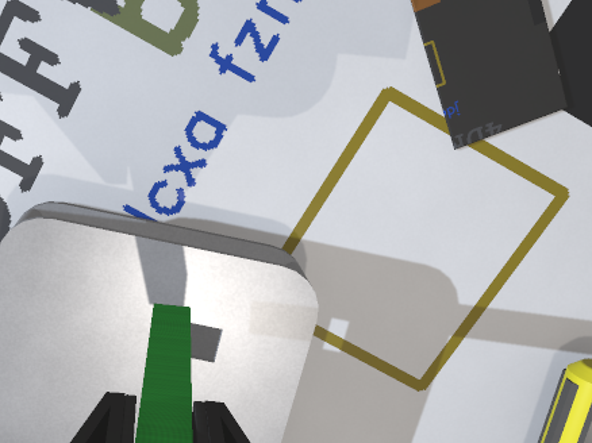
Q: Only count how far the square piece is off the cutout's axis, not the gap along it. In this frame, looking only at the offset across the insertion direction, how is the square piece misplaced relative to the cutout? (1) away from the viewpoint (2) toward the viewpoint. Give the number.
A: 2
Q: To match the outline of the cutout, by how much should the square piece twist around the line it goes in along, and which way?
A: Clockwise, 6.7°.
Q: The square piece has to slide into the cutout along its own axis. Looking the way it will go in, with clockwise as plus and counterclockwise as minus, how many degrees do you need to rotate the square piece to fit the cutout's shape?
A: +6.7°
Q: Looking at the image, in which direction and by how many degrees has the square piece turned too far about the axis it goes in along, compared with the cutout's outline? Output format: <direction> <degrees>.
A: counterclockwise 6.7
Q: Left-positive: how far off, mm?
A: 7.3 mm
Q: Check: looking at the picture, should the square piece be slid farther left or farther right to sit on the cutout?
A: Farther right
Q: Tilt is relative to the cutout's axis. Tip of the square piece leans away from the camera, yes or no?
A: Yes
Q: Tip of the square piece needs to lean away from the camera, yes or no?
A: No
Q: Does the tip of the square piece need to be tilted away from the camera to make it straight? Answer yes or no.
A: no
